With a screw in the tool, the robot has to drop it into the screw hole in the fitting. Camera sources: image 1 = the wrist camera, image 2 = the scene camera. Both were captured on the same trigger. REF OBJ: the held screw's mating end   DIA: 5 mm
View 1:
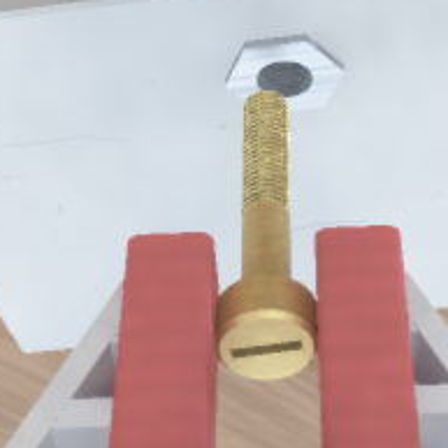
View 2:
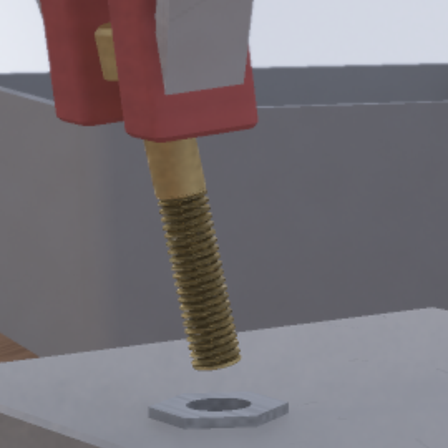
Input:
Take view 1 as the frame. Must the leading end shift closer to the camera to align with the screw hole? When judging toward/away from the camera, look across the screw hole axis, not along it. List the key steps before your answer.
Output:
View 1: leading end at [265, 106], screw hole at [284, 79]
View 2: leading end at [217, 363], screw hole at [218, 404]
Let g be the gap along the axis, d the offset away from view 1's camera, and s the offset to the right in view 1
s ≈ -2.1 mm
In view 1 it looks 2.9 mm out along the axis: 0.76 g + 0.65 d + 0.01 s = 2.9
In view 2 it looks 0.0 mm across the axis (right is positive): 0.93 d - 0.38 s = 0.0
Solving: g = 4.6 mm, d = -0.9 mm
So: No

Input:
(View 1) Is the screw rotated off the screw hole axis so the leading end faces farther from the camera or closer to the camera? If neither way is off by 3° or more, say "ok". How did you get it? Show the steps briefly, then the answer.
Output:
Leading end at [265, 106]
30 mm back along its center line: [266, 316]
If it were straight, that would be at [267, 351]
The difference has a component of 30.2 px closer to the camera
At about 5.42 px/mm, that's 30.2 / 5.42 = 5.6 mm
Its tail end leans asin(5.6 / 30) = 11° that way, so its leading end points farther from the camera
So: Farther

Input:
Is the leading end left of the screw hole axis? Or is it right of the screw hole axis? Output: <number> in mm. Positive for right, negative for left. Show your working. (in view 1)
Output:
Leading end at [265, 106], screw hole at [284, 79]
Gap along the axis ≈ 4.6 mm
Pushed straight in, it lands at [265, 74]
Its miss has a component of 19.1 px left
Scale that way ≈ 8.94 px/mm
Offset = 19.1 / 8.94 = 2.1 mm
So: -2.1

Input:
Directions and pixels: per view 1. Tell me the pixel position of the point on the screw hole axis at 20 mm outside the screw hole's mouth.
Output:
[287, 228]

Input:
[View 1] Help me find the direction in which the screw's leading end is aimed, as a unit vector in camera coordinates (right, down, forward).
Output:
[-0.04, -0.61, 0.79]

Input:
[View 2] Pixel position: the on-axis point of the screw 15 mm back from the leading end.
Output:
[185, 215]

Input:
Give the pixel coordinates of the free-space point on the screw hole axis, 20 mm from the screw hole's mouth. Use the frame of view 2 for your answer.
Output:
[213, 203]

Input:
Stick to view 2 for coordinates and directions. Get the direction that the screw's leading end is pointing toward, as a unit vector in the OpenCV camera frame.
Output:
[0.14, 0.94, 0.30]

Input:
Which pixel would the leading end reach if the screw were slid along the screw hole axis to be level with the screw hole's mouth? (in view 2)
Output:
[218, 409]
